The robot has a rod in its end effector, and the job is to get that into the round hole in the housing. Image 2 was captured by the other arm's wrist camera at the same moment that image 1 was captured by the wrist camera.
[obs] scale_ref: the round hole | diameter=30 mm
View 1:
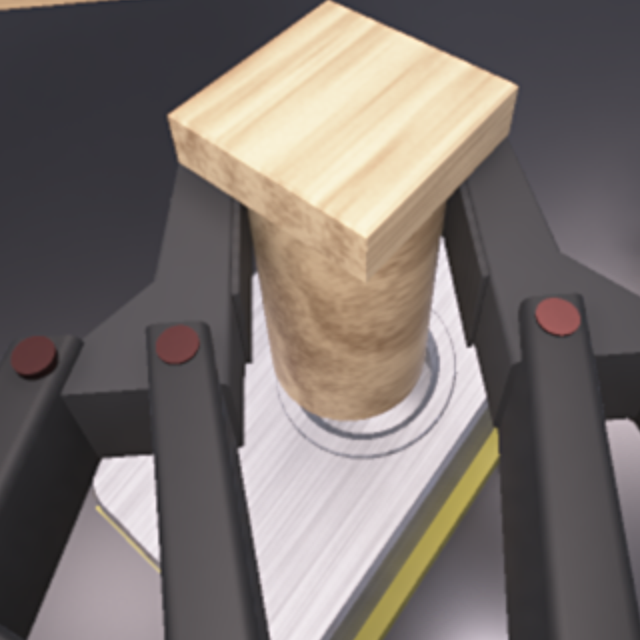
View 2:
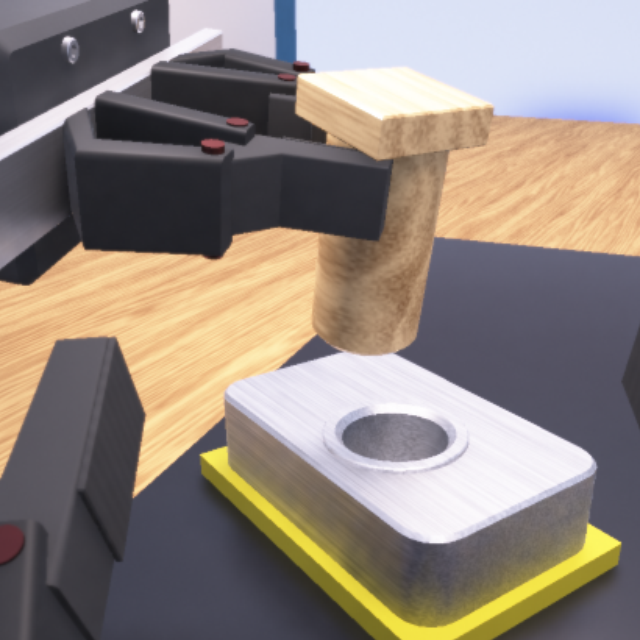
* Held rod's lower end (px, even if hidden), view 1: (348, 354)
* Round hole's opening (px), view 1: (363, 363)
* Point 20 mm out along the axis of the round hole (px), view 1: (349, 327)
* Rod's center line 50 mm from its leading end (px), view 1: (345, 168)
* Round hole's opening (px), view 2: (395, 430)
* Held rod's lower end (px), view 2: (363, 330)
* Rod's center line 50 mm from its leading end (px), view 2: (388, 145)
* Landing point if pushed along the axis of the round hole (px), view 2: (362, 428)
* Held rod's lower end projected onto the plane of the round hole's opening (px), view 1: (369, 404)
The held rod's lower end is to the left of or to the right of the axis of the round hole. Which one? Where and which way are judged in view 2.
Left
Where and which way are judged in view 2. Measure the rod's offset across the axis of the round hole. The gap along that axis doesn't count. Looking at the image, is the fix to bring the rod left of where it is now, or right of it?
The fix is to bring it right.
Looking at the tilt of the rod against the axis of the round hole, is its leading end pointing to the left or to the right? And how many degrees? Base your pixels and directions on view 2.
Left, 6.0°
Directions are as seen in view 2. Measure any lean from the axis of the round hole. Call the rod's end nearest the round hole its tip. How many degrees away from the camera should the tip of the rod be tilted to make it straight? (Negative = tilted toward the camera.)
-10.4°
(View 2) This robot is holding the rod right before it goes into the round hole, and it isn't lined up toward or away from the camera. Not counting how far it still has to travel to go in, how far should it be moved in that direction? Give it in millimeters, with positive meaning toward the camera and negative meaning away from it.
+1.0 mm
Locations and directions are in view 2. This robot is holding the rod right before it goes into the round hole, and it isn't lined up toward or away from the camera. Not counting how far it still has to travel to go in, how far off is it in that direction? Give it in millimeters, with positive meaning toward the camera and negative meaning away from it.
-1.0 mm
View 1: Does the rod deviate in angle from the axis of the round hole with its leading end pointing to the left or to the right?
Left
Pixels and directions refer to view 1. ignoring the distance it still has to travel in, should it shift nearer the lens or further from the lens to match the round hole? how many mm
further from the lens, 9.2 mm
